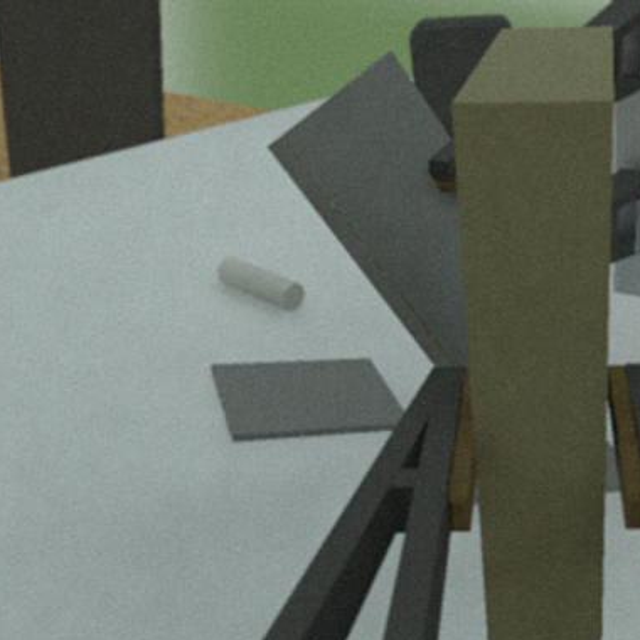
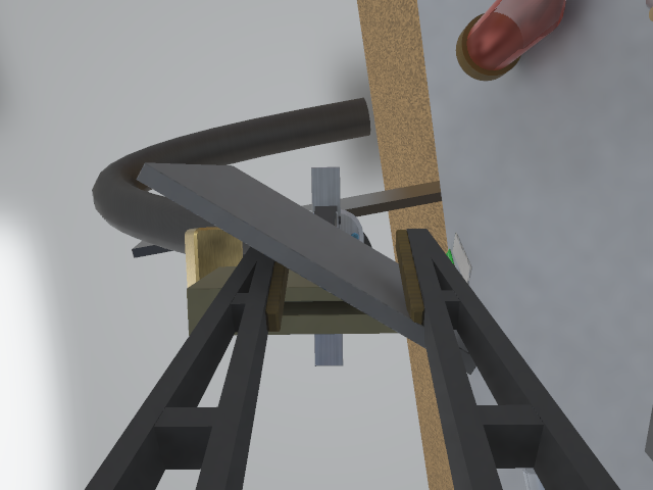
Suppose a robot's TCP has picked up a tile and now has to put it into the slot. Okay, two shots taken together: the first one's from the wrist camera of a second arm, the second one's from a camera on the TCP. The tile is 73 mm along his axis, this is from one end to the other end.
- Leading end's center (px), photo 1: (403, 312)
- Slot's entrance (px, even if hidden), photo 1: (554, 319)
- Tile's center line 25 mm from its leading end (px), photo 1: (432, 257)
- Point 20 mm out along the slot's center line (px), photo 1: (560, 273)
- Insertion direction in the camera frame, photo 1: [-0.08, 0.51, -0.86]
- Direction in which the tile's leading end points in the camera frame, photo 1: [-0.11, 0.51, -0.85]
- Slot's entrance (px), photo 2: (327, 308)
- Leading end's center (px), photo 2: (326, 227)
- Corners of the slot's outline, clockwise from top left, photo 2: (219, 302), (437, 299), (437, 313), (219, 316)
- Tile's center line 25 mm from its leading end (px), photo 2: (322, 237)
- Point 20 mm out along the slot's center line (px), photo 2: (325, 323)
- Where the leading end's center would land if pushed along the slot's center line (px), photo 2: (326, 226)
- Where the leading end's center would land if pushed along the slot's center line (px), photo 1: (400, 319)
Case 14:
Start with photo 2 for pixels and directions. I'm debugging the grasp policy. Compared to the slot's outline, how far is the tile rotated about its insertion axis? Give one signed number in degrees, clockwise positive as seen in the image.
31.7°
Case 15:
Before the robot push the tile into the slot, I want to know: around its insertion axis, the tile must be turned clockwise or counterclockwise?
Counterclockwise
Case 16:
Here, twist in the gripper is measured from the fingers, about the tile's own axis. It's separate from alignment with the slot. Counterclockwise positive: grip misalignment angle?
-31.6°
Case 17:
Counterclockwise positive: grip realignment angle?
+31.6°
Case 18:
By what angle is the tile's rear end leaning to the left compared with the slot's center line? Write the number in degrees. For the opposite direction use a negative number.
0.5
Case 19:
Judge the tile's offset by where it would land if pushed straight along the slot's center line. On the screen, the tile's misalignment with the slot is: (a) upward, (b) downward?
(a) upward
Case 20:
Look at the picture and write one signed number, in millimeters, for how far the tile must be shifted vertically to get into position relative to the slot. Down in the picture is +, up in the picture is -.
+25.8 mm
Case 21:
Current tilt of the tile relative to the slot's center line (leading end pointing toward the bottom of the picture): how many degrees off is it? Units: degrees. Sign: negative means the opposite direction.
-1.7
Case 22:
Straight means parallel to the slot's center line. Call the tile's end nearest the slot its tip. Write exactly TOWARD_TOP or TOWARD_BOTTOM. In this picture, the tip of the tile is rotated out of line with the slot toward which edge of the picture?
TOWARD_TOP
